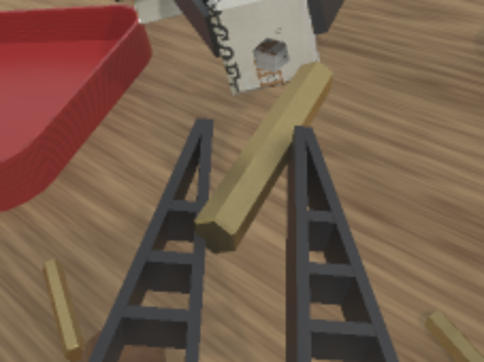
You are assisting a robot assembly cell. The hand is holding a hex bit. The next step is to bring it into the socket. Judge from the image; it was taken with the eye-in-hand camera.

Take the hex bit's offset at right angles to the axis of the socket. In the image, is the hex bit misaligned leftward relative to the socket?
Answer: No
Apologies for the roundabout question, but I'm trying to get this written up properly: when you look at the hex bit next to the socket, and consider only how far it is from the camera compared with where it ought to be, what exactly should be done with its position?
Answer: Move it closer to the camera
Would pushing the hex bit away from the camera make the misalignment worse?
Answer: Yes
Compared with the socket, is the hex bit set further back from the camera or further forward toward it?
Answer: Further back
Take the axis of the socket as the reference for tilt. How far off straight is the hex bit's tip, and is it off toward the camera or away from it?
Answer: 4°, toward the camera
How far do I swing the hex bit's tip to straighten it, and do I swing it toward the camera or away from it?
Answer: 4°, away from the camera
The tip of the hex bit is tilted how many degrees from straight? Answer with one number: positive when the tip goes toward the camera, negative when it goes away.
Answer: +4°
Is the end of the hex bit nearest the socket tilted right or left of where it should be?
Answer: right
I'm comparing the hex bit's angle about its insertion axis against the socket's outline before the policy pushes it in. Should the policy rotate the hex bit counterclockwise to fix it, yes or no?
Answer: Yes.
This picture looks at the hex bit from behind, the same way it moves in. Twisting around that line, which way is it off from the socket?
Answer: Clockwise.
